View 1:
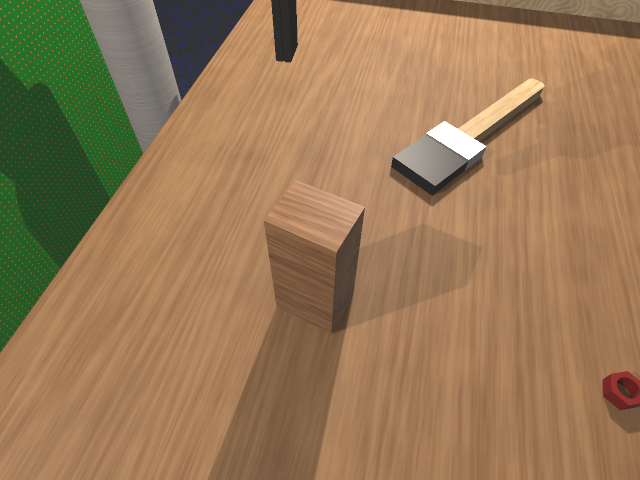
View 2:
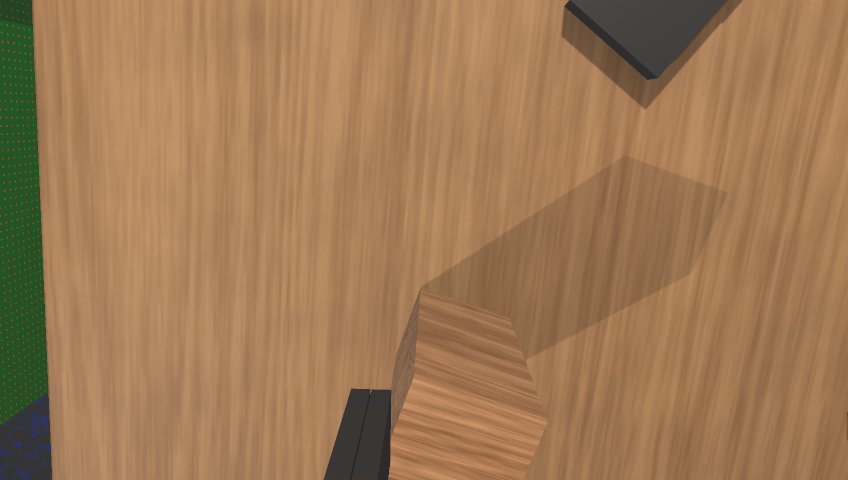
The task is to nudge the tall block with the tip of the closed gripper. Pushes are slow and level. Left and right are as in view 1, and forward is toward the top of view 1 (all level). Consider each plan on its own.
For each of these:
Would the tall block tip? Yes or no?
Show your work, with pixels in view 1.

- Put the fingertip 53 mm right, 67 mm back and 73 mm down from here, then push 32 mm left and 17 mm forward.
Center of mass: (315, 263)
Path: (389, 256) to (327, 230)
The push is 85 mm up, and the edge of the base is 21 mm past the center of mass.
Tipping takes table friction over about 0.2, and most tables have more.
Answer: Yes

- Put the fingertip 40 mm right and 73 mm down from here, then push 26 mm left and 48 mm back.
Center of mass: (315, 263)
Path: (358, 166) to (315, 227)
The push is 86 mm up, and the edge of the base is 17 mm past the center of mass.
Tipping takes table friction over about 0.2, and most tables have more.
Answer: Yes

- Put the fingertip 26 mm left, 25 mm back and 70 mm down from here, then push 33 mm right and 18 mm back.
Center of mass: (315, 263)
Path: (246, 192) to (303, 216)
The push is 89 mm up, and the edge of the base is 21 mm past the center of mass.
Tipping takes table friction over about 0.2, and most tables have more.
Answer: Yes
